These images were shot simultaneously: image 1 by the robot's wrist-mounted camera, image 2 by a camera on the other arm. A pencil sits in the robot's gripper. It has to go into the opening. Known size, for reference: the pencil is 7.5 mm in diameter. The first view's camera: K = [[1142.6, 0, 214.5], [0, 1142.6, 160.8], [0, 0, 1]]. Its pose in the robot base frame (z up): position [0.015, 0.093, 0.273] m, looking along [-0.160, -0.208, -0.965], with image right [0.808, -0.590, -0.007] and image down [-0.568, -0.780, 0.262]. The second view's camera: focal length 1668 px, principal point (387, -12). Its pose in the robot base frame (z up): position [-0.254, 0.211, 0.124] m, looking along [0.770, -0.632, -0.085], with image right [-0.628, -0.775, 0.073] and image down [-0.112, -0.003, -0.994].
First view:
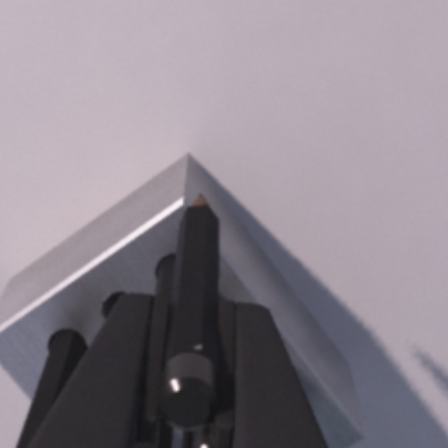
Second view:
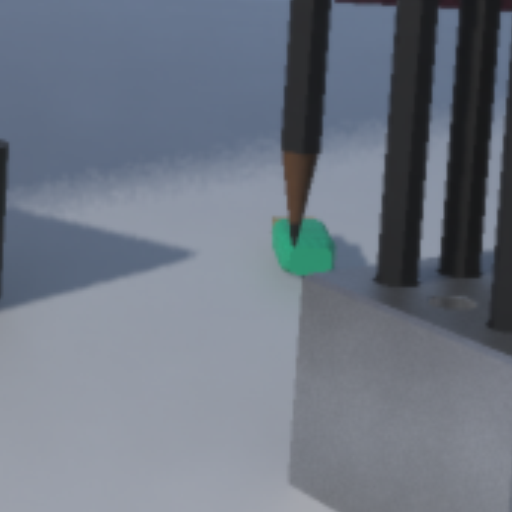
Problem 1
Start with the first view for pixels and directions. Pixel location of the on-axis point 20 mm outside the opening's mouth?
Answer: (112, 350)

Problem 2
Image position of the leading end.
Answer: (201, 195)

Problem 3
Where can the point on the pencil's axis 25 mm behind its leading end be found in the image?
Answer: (198, 236)

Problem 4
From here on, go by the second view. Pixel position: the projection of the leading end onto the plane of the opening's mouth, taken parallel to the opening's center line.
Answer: (292, 266)

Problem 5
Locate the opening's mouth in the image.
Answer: (451, 302)

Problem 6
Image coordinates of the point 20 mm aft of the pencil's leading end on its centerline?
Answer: (301, 131)

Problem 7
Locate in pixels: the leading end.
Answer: (293, 245)

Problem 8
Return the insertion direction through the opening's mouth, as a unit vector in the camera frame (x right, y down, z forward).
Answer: [-0.07, 0.99, 0.08]

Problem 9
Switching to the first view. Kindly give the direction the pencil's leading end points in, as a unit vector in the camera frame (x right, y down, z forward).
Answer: [0.01, -0.26, 0.96]

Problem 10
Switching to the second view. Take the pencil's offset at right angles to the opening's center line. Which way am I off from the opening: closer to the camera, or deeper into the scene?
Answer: Deeper into the scene.

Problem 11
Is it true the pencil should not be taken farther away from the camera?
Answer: Yes

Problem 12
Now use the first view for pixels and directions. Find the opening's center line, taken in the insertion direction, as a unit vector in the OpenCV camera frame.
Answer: [0.01, -0.26, 0.96]

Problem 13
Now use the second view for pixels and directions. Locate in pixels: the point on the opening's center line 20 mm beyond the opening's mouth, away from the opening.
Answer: (461, 181)

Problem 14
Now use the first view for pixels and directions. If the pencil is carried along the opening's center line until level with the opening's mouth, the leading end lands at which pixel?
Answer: (201, 190)

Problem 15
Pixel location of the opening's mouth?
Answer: (121, 310)
